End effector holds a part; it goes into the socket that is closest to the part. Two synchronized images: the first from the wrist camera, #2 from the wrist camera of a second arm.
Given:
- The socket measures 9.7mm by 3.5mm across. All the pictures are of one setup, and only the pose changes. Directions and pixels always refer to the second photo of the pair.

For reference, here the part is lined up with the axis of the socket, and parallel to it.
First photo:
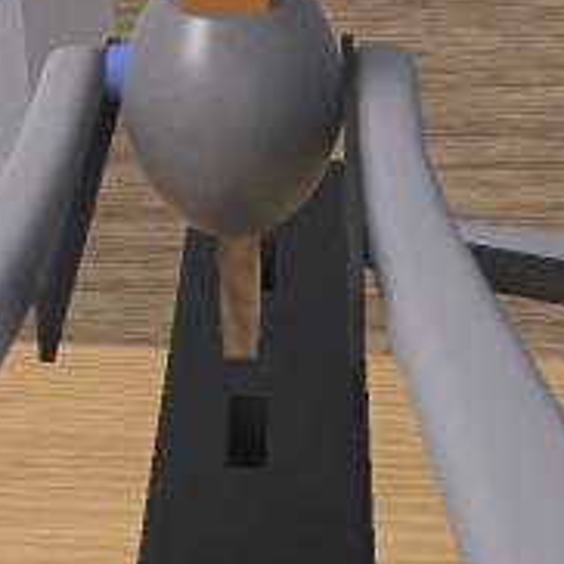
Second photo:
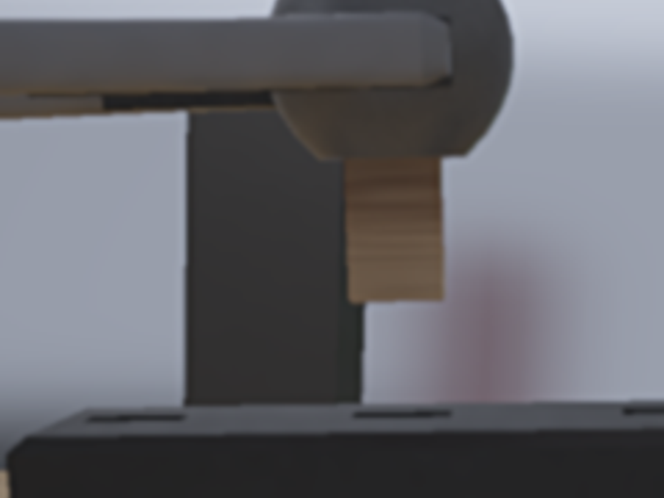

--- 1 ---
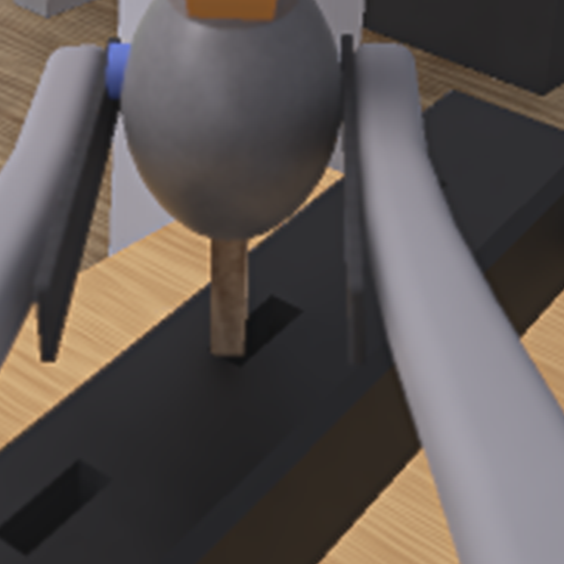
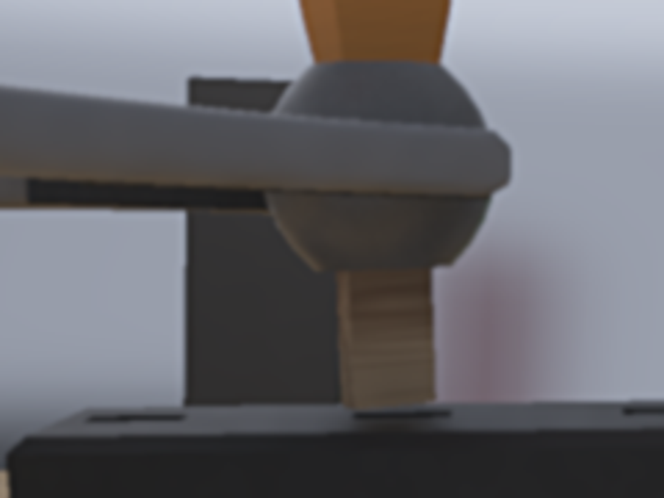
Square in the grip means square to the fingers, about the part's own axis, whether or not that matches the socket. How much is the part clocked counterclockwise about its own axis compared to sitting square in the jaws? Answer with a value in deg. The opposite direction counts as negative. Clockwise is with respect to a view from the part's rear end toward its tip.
0

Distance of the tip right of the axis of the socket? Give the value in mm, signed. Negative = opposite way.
-1.2
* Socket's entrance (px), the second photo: (402, 414)
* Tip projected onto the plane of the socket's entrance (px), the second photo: (389, 411)
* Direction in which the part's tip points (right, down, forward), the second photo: [0.02, 0.99, 0.15]
